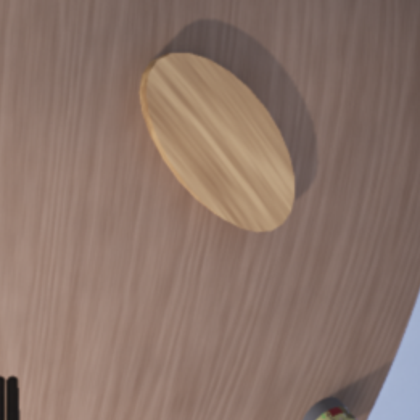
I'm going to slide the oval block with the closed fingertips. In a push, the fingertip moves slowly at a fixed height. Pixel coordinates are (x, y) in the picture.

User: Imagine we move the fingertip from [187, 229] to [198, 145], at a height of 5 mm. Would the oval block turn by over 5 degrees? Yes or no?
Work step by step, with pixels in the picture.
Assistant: In the picture, it goes mostly up.
The center of mass is at [222, 144].
The push's line passes left of the center of mass.
Pushing up, left of the center of mass, turns it clockwise.
Answer: Yes
